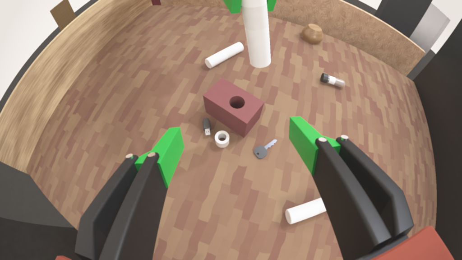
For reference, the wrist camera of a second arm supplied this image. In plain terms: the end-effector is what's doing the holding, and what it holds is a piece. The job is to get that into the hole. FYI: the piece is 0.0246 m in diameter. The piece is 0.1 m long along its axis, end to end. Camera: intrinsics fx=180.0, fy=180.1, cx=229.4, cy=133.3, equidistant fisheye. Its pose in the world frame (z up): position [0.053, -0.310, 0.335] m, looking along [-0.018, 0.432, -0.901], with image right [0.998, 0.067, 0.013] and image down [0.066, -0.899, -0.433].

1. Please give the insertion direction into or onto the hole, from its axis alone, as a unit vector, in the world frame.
[0.00, 0.00, -1.00]
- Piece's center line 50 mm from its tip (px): [256, 25]
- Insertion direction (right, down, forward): [-0.01, 0.43, 0.90]
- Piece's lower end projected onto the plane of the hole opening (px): [252, 104]
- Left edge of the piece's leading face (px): [251, 62]
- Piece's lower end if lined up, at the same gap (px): [240, 58]
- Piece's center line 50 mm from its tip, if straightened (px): [266, 26]
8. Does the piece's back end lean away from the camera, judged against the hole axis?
Yes
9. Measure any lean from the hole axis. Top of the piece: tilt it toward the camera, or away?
Toward
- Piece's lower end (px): [260, 62]
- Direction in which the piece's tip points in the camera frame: [0.19, 0.50, 0.84]
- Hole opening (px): [237, 102]
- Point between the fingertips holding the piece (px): [254, 4]
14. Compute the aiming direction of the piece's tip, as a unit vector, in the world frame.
[0.21, -0.07, -0.98]
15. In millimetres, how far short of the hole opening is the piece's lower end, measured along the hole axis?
Can't tell exactly at this size: about 67 to 97 mm. A closer look would help.
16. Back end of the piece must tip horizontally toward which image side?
Right
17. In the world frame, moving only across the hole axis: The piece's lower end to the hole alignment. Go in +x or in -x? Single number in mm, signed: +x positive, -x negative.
-24.1
